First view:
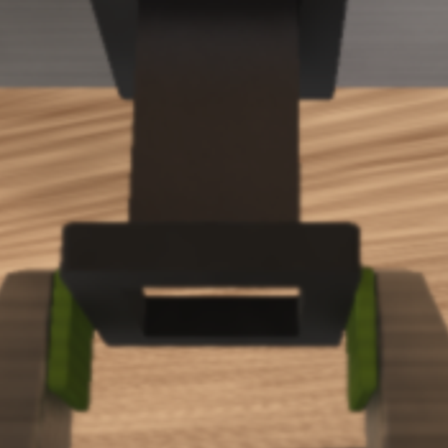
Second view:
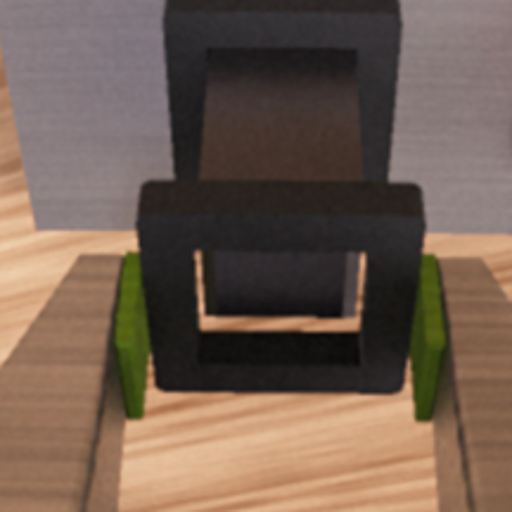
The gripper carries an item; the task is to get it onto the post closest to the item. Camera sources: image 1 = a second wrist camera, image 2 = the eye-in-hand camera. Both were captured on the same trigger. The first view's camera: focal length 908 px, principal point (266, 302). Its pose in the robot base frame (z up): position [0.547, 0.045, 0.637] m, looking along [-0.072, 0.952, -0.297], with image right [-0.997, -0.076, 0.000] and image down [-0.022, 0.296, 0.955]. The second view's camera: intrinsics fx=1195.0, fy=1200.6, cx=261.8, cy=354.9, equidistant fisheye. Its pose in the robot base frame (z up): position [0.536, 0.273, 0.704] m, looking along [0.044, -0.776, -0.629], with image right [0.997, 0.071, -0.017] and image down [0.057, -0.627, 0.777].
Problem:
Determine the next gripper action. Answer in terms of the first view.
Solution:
It's lined up and straight, so push it straight on.

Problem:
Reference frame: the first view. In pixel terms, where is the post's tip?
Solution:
(218, 269)

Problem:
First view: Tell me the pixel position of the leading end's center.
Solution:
(218, 270)

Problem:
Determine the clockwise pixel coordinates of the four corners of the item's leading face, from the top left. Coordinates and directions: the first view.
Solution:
(59, 220), (361, 220), (338, 308), (109, 308)

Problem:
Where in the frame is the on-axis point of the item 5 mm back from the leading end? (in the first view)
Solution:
(217, 306)

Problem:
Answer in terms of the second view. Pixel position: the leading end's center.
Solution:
(280, 276)

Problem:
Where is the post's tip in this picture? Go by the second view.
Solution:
(280, 275)

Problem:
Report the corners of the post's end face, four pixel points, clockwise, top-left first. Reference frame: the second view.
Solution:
(212, 228), (348, 229), (342, 318), (217, 317)

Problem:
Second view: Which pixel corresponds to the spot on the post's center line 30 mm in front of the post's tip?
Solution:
(278, 467)

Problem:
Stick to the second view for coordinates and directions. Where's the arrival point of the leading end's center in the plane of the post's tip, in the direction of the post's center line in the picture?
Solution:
(280, 275)

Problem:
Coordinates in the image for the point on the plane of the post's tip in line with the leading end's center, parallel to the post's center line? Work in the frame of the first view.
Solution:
(218, 269)
